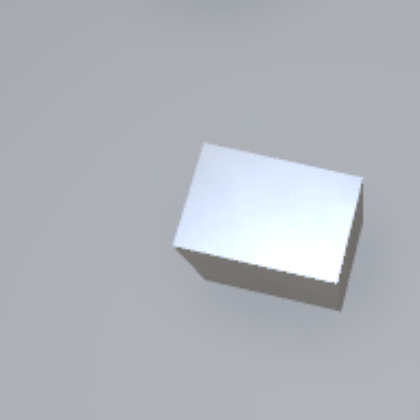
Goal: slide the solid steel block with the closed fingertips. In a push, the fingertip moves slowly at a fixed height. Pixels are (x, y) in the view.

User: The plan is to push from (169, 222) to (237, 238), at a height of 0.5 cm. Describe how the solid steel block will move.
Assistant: It slides along with almost no turn.
